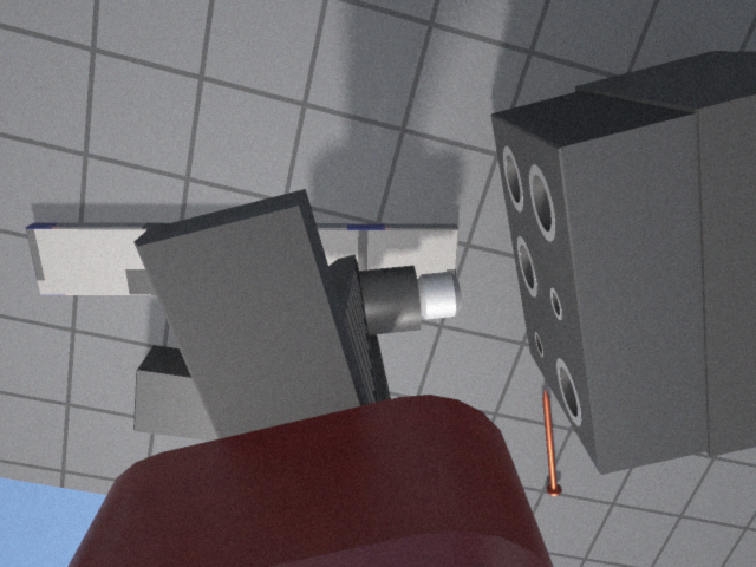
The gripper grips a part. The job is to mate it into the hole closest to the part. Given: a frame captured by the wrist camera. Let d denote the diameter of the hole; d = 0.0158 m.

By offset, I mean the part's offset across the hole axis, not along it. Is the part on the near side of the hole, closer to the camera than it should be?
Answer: Yes
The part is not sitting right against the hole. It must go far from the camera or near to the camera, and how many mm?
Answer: Far from the camera, by 4.4 mm.
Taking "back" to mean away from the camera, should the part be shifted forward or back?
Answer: back
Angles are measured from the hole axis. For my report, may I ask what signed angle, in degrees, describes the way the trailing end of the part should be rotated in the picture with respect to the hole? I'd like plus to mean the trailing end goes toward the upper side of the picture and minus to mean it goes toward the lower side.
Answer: -8°
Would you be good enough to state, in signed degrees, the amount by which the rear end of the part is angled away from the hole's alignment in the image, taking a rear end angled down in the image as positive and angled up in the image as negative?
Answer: -8°
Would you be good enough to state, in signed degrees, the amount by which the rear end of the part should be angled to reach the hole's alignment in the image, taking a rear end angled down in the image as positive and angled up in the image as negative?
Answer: +8°
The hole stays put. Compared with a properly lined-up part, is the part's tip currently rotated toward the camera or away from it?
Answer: The tip is rotated 4° away from the camera.
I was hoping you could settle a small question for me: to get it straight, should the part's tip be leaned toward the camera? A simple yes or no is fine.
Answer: Yes
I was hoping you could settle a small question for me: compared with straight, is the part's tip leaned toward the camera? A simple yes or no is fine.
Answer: No
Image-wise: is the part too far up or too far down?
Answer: Too far down
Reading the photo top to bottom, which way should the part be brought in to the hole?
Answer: Toward the top
